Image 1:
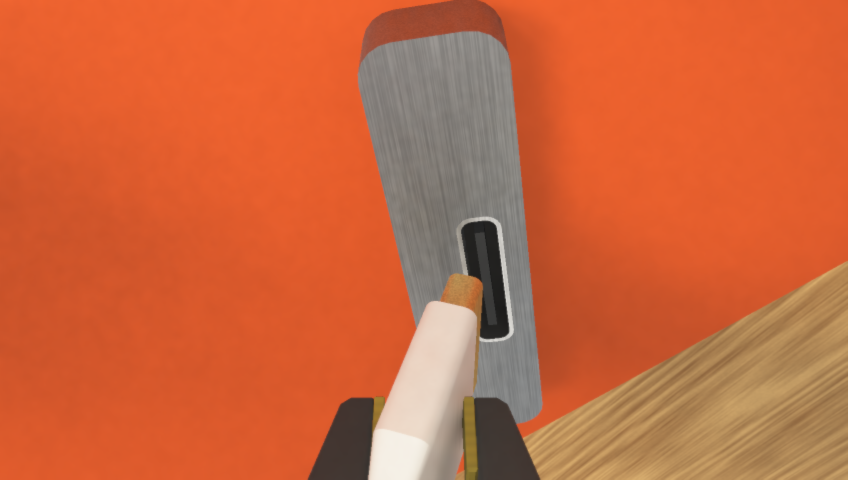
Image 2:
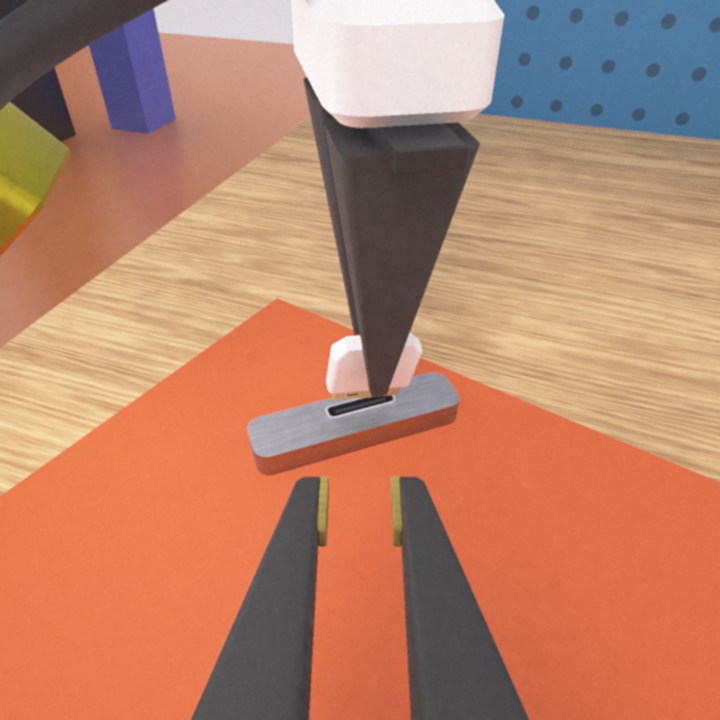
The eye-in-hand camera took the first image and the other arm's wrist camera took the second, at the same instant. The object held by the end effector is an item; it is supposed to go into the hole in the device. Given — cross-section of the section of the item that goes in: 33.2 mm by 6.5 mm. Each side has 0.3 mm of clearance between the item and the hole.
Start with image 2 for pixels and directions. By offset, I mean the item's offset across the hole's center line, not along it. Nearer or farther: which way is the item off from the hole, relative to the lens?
Nearer

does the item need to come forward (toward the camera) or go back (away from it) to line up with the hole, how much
back, 5 mm

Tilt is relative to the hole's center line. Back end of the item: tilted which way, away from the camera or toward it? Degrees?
Toward the camera, 16°

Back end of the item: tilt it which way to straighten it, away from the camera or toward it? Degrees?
Away from the camera, 16°

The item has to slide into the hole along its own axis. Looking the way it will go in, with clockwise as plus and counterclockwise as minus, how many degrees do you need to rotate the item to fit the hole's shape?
-9°

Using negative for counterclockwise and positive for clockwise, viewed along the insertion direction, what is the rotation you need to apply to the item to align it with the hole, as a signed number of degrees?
-9°

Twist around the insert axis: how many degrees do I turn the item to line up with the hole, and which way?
9°, counterclockwise

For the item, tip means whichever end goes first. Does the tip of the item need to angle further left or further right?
Further right

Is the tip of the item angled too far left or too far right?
Too far left

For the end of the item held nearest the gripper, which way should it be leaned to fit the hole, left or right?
left

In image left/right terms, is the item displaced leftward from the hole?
No

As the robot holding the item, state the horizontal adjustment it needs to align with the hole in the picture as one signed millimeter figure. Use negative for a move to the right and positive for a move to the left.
+2 mm
